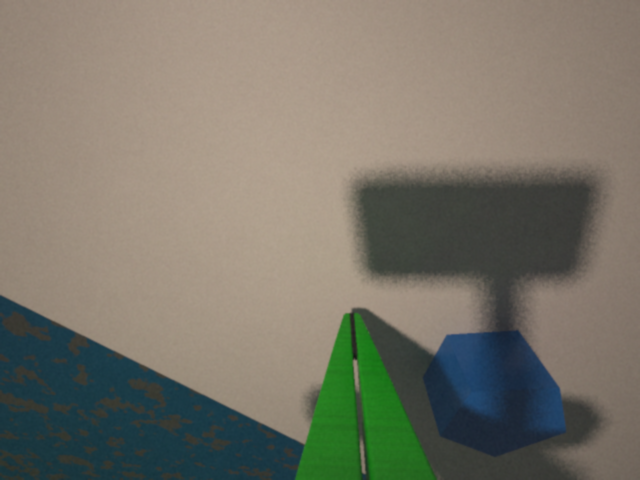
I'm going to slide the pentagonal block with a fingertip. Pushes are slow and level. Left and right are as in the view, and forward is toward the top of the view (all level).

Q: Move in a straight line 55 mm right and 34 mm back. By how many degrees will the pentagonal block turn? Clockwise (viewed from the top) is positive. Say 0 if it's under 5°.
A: 0

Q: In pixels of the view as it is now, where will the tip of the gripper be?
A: (466, 372)

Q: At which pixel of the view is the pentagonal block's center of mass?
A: (489, 390)

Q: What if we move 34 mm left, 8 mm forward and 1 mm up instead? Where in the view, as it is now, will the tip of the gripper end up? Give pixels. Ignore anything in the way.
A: (269, 300)

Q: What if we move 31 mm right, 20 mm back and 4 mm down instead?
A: (417, 344)
